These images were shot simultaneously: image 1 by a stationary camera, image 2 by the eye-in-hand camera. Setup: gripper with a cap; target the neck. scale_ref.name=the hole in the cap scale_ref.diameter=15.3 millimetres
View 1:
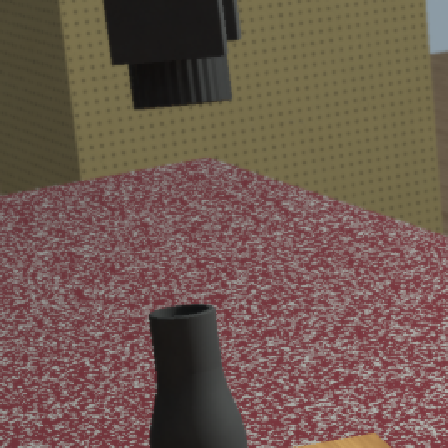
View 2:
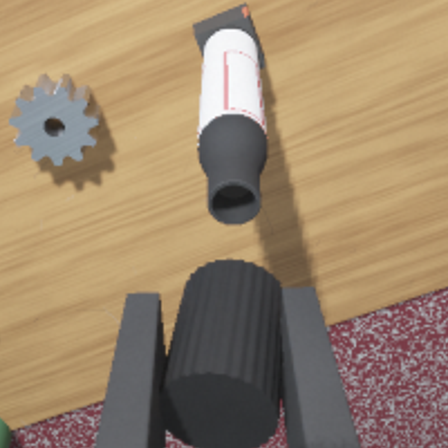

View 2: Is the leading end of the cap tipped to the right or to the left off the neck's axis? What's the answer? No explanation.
right

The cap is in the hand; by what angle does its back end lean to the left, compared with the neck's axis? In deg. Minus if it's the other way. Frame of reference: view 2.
7

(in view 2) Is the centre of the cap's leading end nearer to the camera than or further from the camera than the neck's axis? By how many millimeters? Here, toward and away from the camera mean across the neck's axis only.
nearer, 5.8 mm

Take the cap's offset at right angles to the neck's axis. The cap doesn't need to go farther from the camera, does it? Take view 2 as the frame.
Yes, it does.
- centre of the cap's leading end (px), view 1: (183, 104)
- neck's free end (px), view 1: (181, 310)
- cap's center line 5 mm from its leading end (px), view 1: (180, 81)
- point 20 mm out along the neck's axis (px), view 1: (170, 219)
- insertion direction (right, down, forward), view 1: [0.09, 0.96, 0.25]
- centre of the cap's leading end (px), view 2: (234, 298)
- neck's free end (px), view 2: (234, 203)
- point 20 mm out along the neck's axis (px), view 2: (235, 249)
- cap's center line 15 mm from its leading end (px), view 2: (226, 353)
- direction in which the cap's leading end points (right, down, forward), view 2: [0.14, -0.56, 0.81]
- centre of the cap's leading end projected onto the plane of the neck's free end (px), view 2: (232, 185)
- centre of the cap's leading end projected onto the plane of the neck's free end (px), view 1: (208, 308)
